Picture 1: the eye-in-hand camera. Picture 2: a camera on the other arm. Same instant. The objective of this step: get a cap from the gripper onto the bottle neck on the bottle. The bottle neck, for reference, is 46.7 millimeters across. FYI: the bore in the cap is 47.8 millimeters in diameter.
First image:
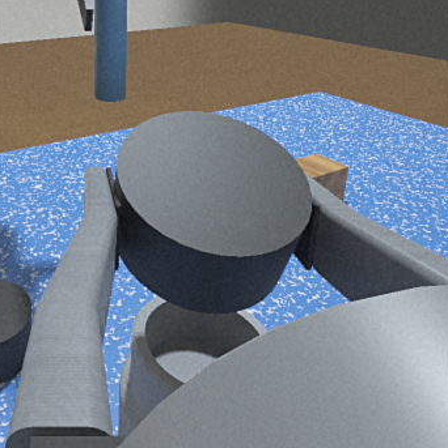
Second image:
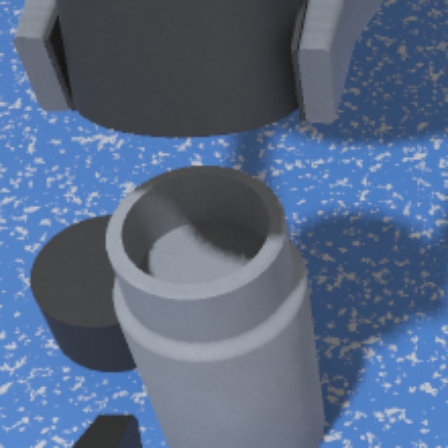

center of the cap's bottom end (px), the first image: x=194, y=231
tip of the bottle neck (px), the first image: x=204, y=339
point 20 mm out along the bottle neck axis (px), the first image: x=208, y=287
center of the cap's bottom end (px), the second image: x=190, y=97
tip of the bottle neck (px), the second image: x=195, y=226
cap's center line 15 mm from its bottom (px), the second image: x=183, y=26
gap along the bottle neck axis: 41.0 mm
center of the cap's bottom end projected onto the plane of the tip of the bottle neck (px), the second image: x=219, y=225
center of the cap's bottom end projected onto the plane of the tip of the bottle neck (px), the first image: x=186, y=341
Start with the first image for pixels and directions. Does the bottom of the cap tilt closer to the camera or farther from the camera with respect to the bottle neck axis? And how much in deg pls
farther, 20°
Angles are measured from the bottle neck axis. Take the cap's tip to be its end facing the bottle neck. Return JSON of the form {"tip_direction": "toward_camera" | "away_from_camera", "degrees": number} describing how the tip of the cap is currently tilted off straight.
{"tip_direction": "away_from_camera", "degrees": 20}
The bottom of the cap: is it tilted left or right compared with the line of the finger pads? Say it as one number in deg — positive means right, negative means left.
1
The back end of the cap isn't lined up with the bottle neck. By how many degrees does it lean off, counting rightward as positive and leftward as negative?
+7°
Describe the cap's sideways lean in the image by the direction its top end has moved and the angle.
Right, 7°
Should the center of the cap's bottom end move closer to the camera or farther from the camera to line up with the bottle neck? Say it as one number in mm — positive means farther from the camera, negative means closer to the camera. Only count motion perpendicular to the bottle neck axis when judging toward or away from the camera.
2.9
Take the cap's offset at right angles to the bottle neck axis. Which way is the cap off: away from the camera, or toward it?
toward
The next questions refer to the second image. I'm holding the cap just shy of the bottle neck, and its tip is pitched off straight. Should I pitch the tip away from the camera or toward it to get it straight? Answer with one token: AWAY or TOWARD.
AWAY
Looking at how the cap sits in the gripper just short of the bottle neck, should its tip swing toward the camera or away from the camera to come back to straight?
Its tip should swing 20° away from the camera.
